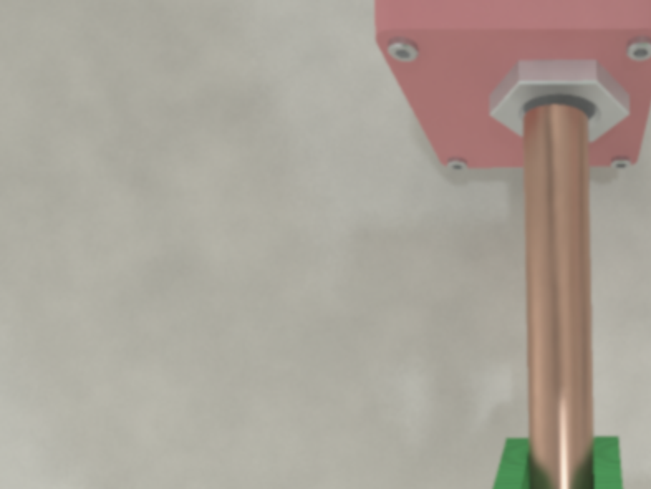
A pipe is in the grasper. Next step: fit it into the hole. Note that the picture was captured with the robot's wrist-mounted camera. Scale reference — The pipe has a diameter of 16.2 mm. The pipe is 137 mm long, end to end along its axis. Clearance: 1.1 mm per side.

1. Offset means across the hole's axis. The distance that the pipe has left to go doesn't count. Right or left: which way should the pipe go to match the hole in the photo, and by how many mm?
Right, 1.1 mm
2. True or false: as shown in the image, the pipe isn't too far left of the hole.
False
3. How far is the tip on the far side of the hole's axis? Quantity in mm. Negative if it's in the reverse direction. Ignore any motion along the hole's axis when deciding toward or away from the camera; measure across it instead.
-5.3
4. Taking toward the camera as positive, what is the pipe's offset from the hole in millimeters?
5.3 mm
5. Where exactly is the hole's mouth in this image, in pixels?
(559, 115)
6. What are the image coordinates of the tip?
(555, 121)
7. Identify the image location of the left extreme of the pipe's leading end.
(522, 121)
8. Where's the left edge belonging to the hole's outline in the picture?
(523, 115)
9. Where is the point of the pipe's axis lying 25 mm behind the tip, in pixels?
(557, 223)
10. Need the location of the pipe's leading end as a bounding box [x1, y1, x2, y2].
[522, 104, 588, 136]
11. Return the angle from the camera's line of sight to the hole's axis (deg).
64.0 degrees
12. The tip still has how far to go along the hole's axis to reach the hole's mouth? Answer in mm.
4.0 mm
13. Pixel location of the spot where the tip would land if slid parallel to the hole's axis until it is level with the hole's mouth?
(555, 105)
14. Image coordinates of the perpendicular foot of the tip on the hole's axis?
(560, 131)
